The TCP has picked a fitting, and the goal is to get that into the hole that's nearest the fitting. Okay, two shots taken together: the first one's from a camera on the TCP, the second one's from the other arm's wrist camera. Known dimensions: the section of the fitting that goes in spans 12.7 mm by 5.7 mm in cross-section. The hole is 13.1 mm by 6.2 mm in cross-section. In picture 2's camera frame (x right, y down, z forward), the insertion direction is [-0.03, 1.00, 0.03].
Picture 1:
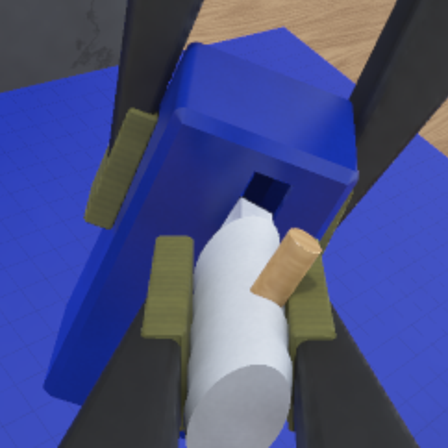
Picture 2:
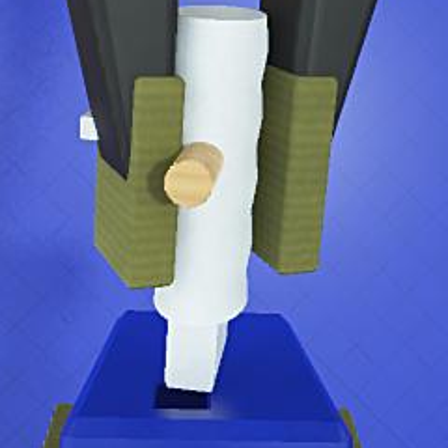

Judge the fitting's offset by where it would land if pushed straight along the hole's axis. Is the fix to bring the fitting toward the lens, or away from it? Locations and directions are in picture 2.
Toward the lens, 4.3 mm.

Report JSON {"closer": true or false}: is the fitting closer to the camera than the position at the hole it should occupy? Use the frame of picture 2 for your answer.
{"closer": false}

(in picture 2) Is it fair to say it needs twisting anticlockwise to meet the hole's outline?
Yes

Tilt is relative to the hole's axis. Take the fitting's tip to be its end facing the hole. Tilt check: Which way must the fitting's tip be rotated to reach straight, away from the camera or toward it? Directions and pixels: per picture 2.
The tip must be rotated 15° toward the camera.

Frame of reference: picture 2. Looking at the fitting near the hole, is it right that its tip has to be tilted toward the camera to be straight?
Yes

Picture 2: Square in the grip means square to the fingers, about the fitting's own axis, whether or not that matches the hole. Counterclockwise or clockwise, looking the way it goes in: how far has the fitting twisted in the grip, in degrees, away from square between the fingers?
clockwise, 30 degrees

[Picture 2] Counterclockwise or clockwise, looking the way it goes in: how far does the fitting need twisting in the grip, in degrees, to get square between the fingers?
counterclockwise, 30 degrees

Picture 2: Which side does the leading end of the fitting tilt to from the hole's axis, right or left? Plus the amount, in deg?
left, 2°

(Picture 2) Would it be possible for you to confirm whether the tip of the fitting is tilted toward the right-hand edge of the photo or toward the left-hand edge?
It is tilted toward the left-hand edge.
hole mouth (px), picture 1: (257, 208)
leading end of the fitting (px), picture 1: (236, 232)
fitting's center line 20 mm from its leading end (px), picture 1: (236, 303)
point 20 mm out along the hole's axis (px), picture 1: (251, 303)
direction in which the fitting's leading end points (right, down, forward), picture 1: [-0.01, -0.26, 0.97]
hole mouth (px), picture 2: (181, 393)
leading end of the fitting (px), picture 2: (196, 367)
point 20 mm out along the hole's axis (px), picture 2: (185, 226)
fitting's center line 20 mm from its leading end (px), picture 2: (206, 214)
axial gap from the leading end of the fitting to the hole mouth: 2.2 mm
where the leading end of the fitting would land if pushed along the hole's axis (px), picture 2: (196, 385)
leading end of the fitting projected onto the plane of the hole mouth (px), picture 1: (236, 223)
